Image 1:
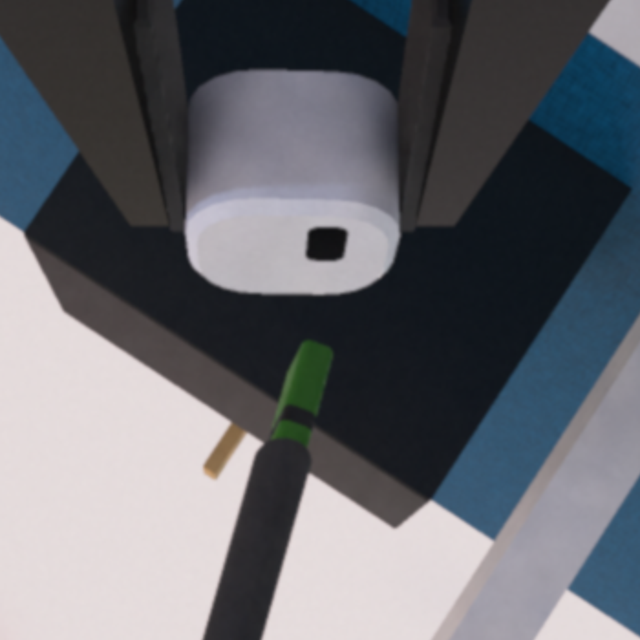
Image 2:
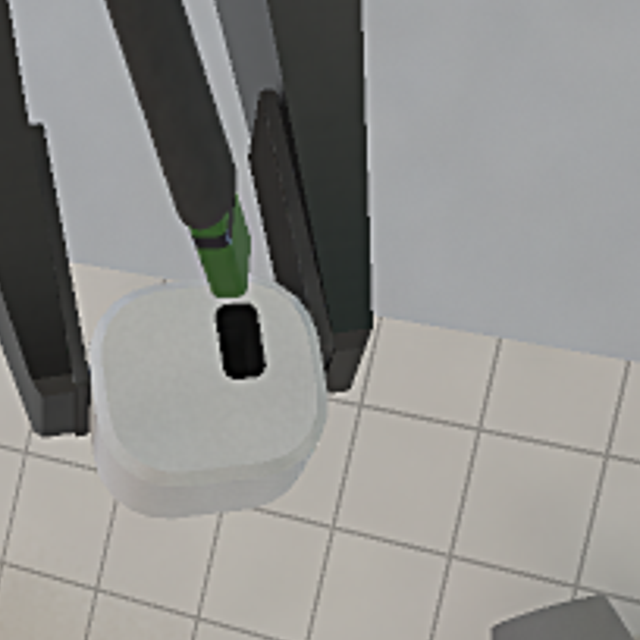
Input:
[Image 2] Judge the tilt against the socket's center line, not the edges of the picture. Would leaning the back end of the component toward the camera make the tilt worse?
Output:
No
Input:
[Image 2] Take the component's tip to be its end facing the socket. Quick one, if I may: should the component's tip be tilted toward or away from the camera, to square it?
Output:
Away
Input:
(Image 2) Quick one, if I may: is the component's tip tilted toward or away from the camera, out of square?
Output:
Toward
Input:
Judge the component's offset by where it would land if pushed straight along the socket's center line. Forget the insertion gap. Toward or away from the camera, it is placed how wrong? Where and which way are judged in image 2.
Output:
Too far away from the camera
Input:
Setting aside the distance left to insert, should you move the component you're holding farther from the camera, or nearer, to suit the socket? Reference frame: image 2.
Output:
Nearer
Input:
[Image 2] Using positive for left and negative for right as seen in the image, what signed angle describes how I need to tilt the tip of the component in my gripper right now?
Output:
19°
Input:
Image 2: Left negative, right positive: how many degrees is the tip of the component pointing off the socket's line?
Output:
19°
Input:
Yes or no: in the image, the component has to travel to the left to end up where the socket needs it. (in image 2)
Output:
No
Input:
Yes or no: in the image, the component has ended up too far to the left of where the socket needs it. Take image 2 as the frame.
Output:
Yes
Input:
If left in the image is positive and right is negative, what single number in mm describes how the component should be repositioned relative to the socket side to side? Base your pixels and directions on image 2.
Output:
-3 mm
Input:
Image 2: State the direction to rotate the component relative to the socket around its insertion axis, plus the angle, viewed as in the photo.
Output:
counterclockwise, 12°
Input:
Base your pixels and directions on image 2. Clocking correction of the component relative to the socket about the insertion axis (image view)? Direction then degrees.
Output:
CCW 12 deg
